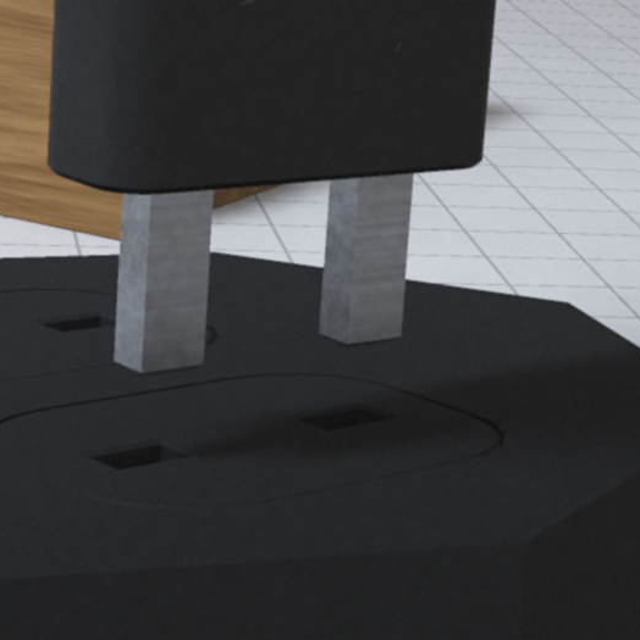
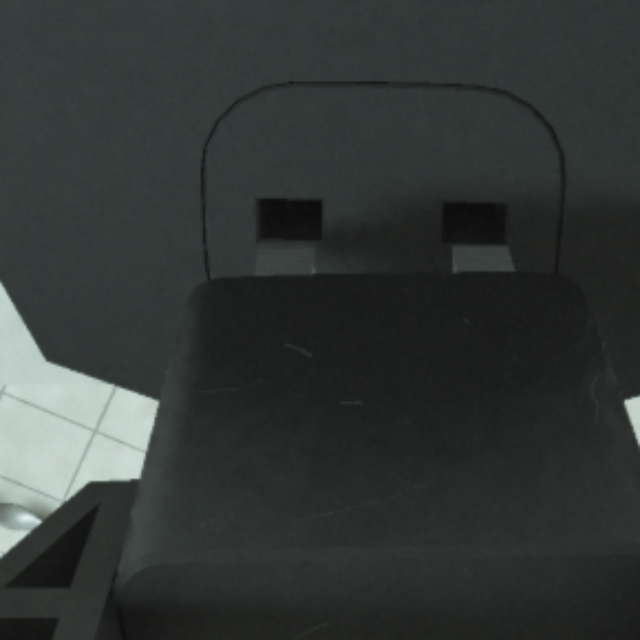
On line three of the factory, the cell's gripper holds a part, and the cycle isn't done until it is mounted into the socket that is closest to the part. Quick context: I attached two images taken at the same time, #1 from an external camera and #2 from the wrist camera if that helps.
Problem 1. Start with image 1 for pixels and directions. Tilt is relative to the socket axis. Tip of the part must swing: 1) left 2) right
2
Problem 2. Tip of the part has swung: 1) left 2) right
1
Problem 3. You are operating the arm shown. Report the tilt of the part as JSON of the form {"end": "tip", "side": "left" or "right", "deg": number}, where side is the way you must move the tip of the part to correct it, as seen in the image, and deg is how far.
{"end": "tip", "side": "right", "deg": 3}
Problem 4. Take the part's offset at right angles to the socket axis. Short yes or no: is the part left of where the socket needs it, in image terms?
No
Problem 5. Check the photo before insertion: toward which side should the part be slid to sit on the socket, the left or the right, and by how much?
The left, 1.3 mm
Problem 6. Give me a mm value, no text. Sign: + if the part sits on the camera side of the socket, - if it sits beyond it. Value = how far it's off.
1.4
